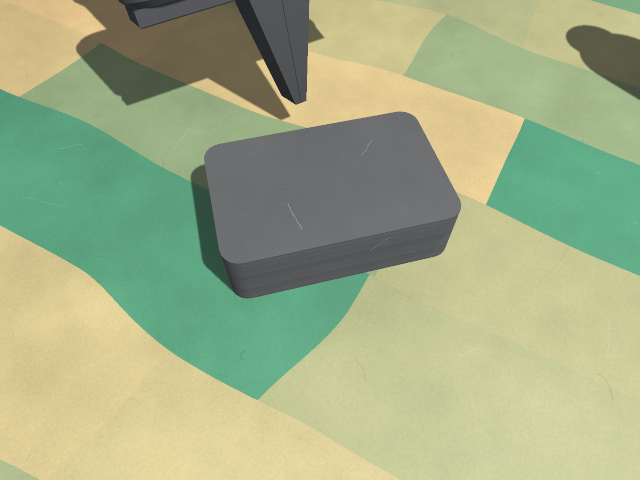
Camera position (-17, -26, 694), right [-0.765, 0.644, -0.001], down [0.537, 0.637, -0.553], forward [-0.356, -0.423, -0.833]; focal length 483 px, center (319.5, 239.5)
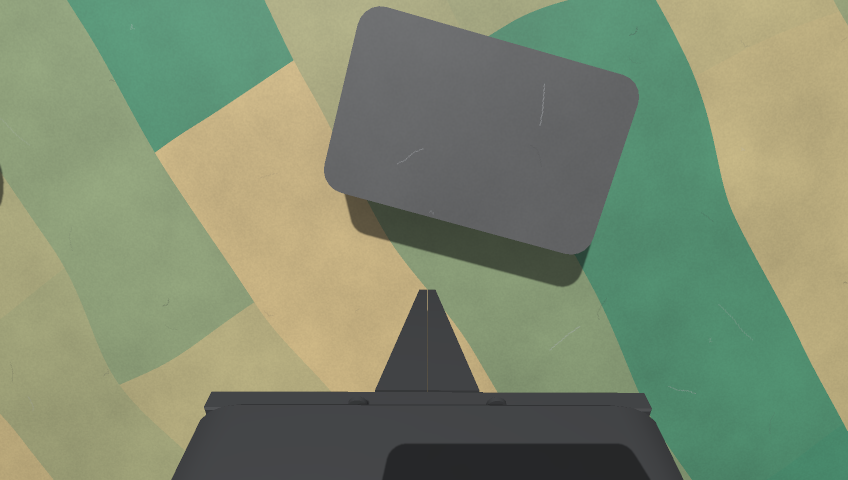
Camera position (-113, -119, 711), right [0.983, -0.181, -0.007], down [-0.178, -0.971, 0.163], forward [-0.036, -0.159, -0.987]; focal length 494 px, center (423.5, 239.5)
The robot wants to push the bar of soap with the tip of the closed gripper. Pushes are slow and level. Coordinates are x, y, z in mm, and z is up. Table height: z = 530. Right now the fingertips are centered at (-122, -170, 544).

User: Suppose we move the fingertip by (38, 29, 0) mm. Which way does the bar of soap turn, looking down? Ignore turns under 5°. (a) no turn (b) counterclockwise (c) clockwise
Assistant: b

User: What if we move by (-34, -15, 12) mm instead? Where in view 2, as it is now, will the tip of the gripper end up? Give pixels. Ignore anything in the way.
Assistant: (335, 376)

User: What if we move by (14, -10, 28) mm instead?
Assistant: (478, 358)
